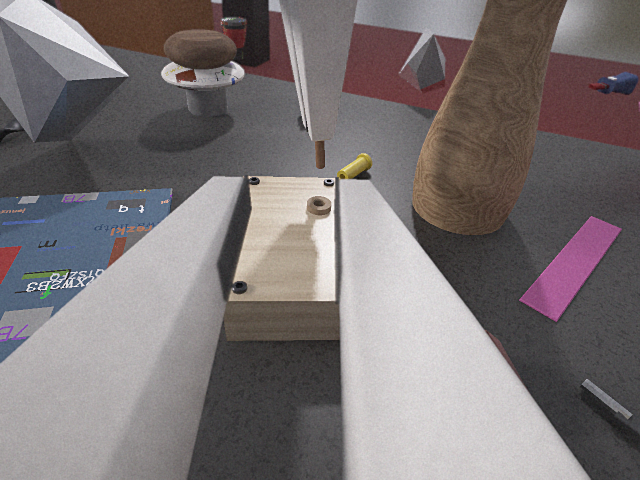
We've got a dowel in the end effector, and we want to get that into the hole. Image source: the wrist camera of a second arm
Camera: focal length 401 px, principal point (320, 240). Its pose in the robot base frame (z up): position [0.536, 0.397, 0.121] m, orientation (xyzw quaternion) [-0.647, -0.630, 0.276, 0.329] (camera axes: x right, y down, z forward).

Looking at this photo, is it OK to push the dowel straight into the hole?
No. Tilt the dowel's upper end 5° right, pivoting on its tip. Shift the dowel 13.7 mm towards the camera. Then push it straight in.
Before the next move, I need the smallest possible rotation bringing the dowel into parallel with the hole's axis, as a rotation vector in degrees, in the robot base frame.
[-5, 1, 0]
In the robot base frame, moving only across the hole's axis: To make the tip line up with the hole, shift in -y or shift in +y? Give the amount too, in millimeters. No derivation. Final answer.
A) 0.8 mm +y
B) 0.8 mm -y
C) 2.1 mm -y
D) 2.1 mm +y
B
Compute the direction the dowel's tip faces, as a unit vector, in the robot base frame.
[0.02, 0.09, -1.00]
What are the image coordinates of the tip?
(320, 167)
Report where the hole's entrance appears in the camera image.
(319, 202)
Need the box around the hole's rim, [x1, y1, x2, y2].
[313, 199, 324, 206]
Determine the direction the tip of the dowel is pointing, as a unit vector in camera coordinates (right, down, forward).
[0.03, 0.78, 0.62]
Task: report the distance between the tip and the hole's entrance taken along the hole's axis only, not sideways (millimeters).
9.5 mm
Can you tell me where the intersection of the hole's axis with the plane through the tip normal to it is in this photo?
(320, 183)
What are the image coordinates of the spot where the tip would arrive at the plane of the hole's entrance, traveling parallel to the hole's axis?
(319, 186)
